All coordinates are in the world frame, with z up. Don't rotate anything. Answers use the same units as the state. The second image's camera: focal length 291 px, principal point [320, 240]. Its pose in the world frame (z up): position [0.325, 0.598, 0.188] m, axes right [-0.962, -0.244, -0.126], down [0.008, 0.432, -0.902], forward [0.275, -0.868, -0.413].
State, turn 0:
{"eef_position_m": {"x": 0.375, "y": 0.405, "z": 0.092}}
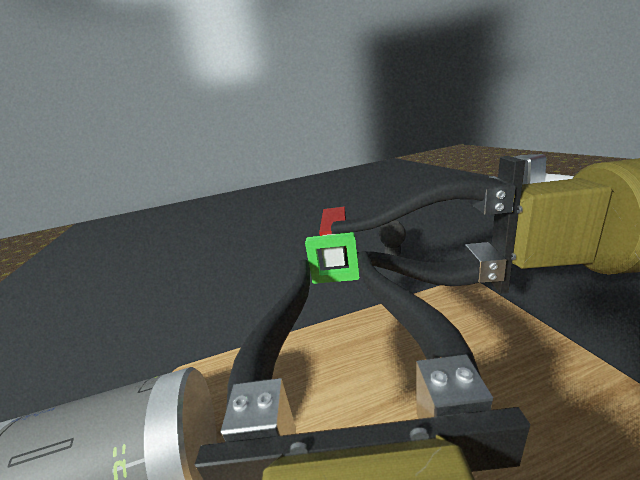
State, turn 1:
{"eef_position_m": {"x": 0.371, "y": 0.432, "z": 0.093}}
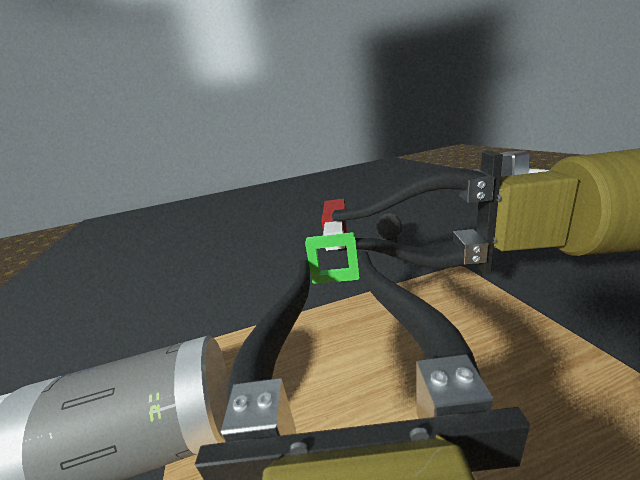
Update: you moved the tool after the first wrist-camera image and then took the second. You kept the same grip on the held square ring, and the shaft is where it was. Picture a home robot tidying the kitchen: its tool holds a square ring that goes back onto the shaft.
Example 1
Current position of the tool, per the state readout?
{"x": 0.371, "y": 0.432, "z": 0.093}
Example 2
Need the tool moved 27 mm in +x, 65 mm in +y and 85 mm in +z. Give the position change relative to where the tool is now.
{"x": 0.027, "y": 0.065, "z": 0.085}
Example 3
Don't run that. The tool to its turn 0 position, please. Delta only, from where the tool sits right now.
{"x": 0.004, "y": -0.027, "z": -0.001}
